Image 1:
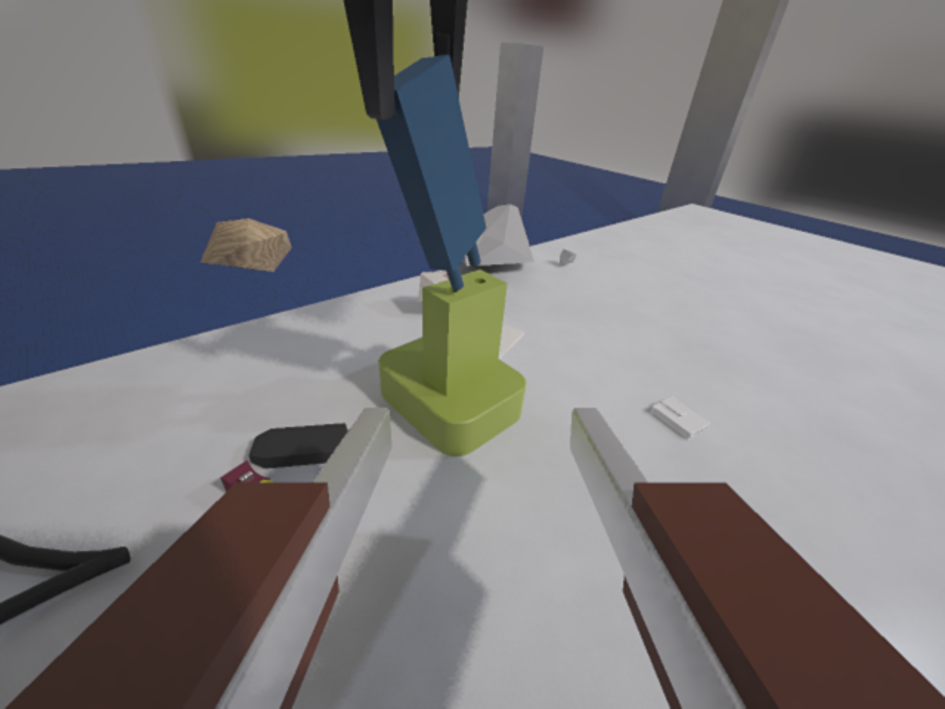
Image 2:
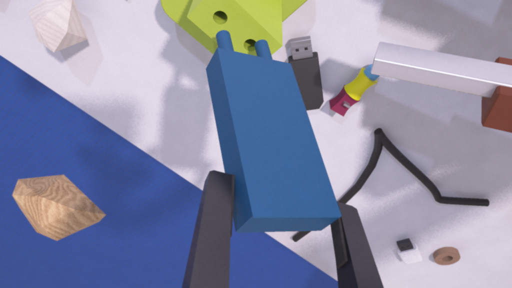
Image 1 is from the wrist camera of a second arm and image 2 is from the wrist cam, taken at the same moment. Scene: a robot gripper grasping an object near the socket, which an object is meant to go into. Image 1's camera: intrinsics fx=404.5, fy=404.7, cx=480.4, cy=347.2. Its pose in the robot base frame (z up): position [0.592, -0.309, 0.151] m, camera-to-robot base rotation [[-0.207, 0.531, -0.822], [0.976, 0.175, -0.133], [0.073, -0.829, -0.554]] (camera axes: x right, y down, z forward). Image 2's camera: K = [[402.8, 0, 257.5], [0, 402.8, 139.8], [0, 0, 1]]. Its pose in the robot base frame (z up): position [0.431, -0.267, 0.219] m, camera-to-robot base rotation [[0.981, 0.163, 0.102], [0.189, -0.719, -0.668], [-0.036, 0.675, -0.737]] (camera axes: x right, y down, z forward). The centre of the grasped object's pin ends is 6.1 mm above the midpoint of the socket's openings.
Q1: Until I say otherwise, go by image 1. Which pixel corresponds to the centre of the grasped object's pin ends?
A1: [466, 275]
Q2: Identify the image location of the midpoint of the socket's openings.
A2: [466, 285]
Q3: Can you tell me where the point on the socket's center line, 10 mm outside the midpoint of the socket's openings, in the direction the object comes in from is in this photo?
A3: [467, 263]
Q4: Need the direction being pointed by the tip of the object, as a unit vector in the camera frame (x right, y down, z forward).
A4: [0.20, 0.66, 0.72]
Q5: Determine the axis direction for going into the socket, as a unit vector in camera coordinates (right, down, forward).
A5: [-0.07, 0.83, 0.55]
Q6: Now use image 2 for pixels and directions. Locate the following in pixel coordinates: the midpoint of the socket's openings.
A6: [235, 31]
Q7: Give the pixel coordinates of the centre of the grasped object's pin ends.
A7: [242, 39]
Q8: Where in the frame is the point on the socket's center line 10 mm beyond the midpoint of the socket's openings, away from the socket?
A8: [233, 44]
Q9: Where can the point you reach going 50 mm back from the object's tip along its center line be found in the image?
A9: [270, 149]
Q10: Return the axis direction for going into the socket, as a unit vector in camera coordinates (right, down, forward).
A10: [0.04, -0.68, 0.74]
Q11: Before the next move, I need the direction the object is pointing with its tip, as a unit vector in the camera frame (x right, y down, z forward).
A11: [-0.20, -0.83, 0.52]
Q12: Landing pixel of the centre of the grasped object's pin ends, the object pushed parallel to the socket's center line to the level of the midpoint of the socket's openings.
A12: [243, 31]
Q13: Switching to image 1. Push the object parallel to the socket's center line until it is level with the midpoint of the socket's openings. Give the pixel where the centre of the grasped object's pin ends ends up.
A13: [466, 288]
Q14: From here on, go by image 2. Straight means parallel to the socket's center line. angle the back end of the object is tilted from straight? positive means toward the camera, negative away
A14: -13°
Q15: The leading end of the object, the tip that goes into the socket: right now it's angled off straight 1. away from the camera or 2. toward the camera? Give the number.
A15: 2
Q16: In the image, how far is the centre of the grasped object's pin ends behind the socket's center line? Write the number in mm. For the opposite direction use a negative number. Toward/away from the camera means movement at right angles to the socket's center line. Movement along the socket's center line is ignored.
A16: -1
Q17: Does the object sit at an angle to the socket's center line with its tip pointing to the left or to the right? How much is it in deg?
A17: left, 16°
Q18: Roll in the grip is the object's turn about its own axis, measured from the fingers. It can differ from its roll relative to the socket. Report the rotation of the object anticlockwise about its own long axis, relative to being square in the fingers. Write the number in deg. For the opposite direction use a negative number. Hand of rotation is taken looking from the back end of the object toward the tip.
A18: -5
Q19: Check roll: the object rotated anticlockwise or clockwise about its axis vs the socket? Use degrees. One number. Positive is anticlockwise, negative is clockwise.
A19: 19
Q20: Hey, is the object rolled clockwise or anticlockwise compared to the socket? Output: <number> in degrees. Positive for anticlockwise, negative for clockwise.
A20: 19
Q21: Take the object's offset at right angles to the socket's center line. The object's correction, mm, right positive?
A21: -3 mm
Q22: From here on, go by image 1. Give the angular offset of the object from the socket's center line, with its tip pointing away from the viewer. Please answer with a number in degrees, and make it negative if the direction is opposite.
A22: 14
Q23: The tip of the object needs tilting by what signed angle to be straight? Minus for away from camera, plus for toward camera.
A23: +14°
